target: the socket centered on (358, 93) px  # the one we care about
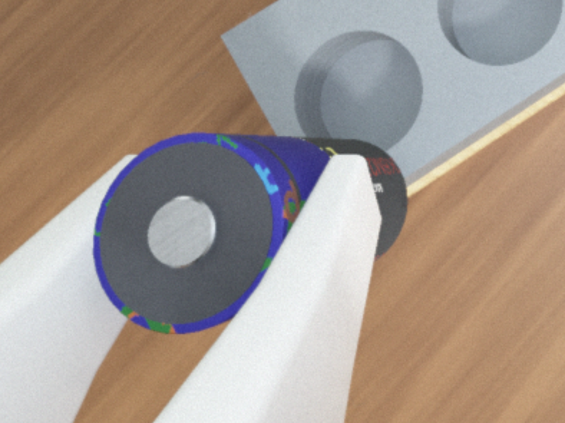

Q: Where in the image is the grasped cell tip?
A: (344, 204)
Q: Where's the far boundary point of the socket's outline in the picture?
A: (294, 92)
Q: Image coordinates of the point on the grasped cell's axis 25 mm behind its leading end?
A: (281, 215)
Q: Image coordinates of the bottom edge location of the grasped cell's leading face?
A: (338, 271)
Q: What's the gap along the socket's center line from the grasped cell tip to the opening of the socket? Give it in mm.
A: 6.1 mm
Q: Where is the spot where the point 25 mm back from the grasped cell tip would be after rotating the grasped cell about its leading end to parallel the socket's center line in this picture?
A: (286, 215)
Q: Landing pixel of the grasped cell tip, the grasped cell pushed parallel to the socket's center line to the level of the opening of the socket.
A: (356, 202)
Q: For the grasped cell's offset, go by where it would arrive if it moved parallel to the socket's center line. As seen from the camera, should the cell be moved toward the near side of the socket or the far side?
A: far
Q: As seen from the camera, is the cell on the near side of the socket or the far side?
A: near
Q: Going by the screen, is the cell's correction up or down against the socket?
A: The correction is up on the screen.
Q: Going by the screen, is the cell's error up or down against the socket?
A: The error is down on the screen.
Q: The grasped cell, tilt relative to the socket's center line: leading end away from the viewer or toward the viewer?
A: Toward
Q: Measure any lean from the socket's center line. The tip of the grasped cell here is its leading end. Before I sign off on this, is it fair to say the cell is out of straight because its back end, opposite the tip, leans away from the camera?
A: Yes
